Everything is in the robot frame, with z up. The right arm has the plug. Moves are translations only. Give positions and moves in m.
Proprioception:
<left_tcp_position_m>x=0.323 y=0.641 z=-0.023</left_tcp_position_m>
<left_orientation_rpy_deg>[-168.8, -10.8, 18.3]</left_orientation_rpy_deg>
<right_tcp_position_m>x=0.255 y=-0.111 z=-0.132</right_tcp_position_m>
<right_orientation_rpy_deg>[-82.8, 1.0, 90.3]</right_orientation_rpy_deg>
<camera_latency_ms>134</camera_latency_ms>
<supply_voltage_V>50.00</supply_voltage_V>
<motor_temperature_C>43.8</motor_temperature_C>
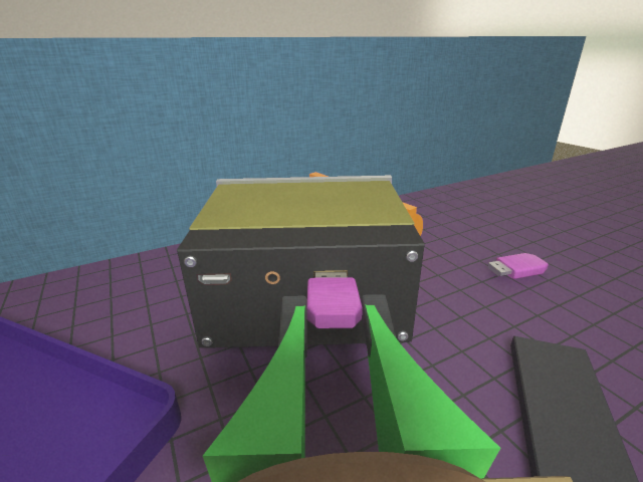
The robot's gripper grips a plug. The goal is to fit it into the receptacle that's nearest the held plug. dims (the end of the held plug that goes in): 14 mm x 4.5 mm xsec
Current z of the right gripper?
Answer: -0.132
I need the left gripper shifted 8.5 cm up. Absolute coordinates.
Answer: x=0.323 y=0.641 z=0.062
